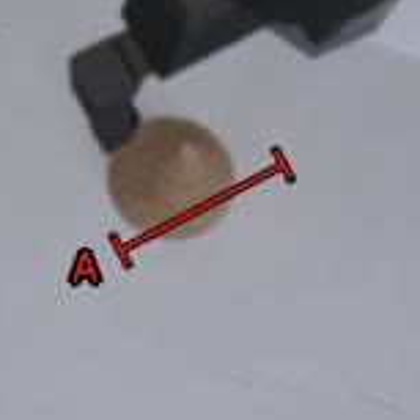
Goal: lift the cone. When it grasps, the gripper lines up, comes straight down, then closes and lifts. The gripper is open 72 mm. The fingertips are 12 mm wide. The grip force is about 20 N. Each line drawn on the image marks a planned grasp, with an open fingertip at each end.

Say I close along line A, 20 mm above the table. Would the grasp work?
No.
